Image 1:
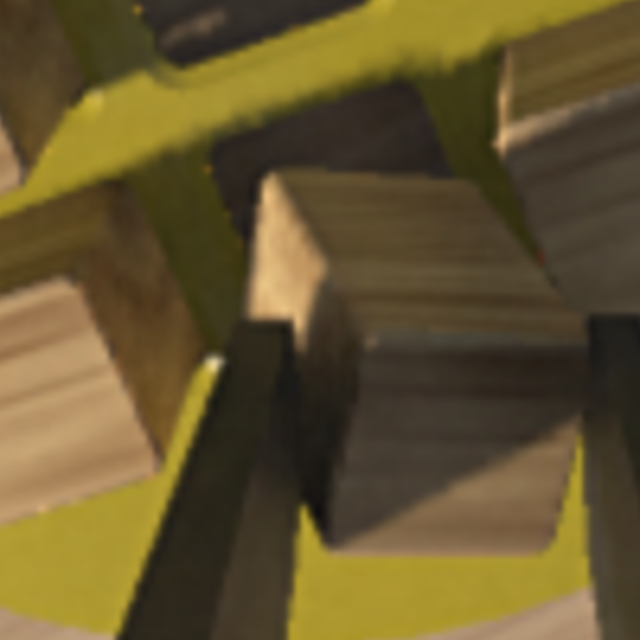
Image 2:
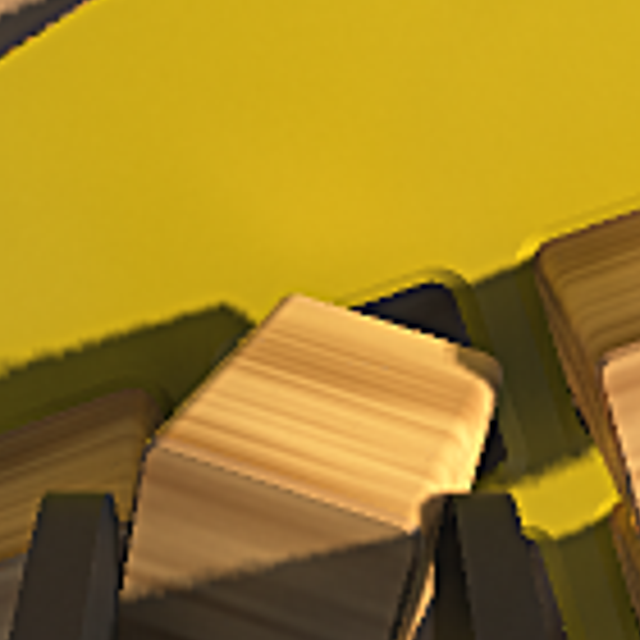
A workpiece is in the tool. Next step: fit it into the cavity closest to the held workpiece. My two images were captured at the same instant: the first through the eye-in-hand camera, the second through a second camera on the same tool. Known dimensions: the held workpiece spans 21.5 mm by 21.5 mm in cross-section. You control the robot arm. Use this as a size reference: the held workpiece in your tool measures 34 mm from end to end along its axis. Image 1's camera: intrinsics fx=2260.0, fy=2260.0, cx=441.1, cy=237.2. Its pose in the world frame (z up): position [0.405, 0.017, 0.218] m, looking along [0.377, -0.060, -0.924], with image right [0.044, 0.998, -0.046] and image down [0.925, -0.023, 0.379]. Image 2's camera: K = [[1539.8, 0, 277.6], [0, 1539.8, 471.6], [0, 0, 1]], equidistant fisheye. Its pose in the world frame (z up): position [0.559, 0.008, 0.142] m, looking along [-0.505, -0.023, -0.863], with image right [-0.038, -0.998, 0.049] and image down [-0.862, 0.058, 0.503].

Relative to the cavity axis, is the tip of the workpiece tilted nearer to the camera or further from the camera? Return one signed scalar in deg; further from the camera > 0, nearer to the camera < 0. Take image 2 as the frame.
9
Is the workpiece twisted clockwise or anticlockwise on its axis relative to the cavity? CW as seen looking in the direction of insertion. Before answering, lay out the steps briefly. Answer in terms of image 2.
Across its tip, its midline runs from (264, 392) to (472, 461)
Matched to the cavity, that would run from (268, 447) to (471, 404)
So it's rolled about 32° clockwise
So: Clockwise
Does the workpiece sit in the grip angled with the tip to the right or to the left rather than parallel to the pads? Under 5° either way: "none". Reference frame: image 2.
Right
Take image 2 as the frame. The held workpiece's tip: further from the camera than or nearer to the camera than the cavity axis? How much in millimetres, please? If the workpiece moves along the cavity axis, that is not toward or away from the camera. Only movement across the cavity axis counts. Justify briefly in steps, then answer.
Image 2: tip at (367, 426), cavity at (373, 417)
Image 1: tip at (355, 273), cavity at (346, 216)
Let g be the gap along the axis, d the offset away from image 2's camera, and s the offset to the right in image 2
s ≈ -0.7 mm
In image 2 it looks 0.7 mm out along the axis: 0.48 g + 0.88 d = 0.7
In image 1 it looks 5.2 mm out along the axis: 0.38 g - 0.83 d + 0.4 s = 5.2
Solving: g = 7.4 mm, d = -3.2 mm
So: Nearer, 3.2 mm
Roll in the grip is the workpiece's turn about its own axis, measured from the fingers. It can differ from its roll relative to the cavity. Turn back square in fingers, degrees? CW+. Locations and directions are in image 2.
-12°
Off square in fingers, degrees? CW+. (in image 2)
+12°
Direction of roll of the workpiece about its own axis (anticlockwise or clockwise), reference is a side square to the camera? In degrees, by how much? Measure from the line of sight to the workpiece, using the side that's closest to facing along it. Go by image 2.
Anticlockwise, 16°
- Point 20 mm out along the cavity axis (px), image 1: (327, 297)
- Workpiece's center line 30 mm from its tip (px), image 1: (449, 429)
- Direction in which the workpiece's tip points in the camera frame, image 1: [-0.30, -0.43, 0.85]
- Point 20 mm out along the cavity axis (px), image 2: (396, 527)
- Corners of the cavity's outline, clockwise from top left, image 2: (221, 358), (449, 278), (515, 473), (302, 545)
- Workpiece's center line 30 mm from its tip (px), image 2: (268, 581)
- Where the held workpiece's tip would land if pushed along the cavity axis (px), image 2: (359, 390)
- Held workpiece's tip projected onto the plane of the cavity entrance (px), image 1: (361, 244)
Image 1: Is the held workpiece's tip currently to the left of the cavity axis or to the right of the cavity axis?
Right
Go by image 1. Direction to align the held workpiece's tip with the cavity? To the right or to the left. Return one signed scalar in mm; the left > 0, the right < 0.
2.0
